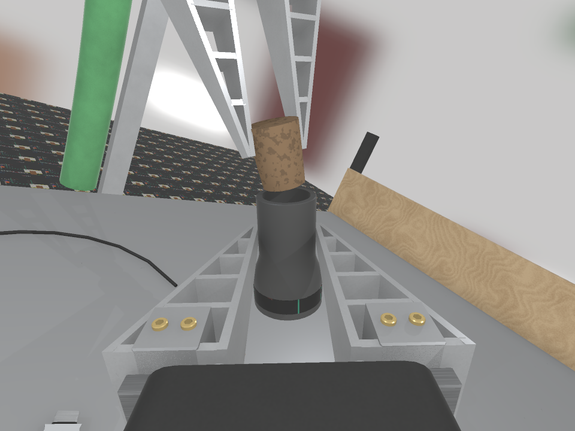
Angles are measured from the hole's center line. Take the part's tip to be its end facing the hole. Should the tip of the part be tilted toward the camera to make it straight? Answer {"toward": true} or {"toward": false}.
{"toward": true}

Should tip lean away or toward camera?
toward

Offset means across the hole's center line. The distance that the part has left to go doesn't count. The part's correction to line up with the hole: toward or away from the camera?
Toward

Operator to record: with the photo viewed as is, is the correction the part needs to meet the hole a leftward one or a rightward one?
Rightward

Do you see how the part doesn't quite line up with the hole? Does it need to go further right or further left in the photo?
It needs to go further right.

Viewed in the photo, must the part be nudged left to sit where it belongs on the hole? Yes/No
No

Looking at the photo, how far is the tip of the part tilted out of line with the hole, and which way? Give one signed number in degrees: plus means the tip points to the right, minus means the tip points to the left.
9°

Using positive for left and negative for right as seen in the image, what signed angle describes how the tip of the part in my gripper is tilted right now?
-9°
